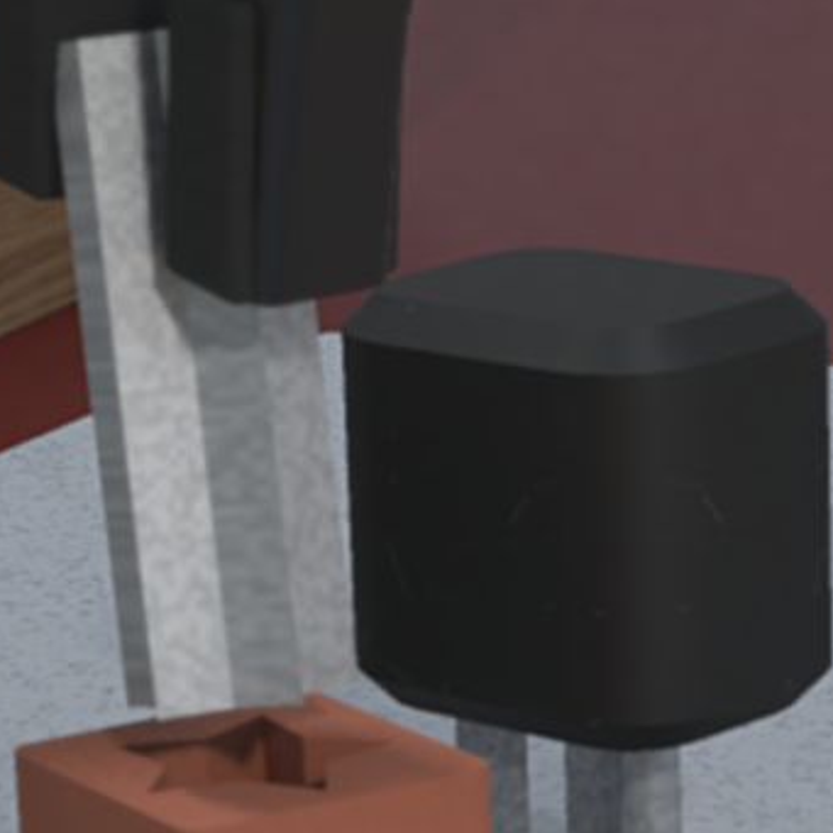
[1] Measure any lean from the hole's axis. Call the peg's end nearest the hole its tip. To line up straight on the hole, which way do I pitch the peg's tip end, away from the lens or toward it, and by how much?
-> Away from the lens, 9°
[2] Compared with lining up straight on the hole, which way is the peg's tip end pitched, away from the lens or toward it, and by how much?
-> Toward the lens, 9°
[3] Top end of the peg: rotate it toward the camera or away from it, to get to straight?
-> Toward
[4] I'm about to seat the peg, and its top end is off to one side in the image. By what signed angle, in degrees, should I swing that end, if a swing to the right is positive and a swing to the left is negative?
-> 4°
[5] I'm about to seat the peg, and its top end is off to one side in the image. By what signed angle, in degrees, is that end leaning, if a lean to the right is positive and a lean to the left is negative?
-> -4°
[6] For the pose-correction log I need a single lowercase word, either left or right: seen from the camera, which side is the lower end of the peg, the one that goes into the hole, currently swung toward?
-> right
